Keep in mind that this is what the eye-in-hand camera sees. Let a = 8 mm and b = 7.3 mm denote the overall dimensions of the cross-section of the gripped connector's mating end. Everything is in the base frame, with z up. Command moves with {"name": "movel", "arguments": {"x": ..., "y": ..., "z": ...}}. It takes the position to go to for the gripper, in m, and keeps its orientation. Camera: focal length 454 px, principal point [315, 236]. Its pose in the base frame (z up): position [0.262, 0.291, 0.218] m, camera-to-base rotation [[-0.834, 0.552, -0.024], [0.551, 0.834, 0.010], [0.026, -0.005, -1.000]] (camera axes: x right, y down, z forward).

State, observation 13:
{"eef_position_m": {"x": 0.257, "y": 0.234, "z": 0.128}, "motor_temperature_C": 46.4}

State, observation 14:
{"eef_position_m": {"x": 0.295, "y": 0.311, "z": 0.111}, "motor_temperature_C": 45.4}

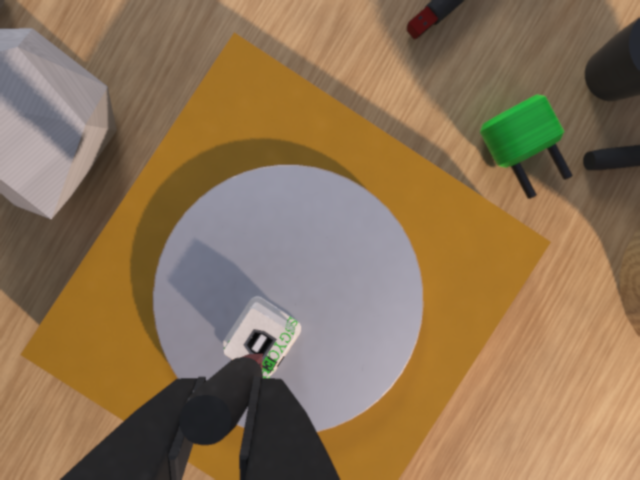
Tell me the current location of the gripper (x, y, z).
{"x": 0.295, "y": 0.311, "z": 0.111}
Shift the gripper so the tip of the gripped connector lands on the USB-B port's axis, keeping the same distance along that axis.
{"name": "movel", "arguments": {"x": 0.296, "y": 0.311, "z": 0.111}}
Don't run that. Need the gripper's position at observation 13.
{"x": 0.257, "y": 0.234, "z": 0.128}
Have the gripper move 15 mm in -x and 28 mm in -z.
{"name": "movel", "arguments": {"x": 0.280, "y": 0.311, "z": 0.083}}
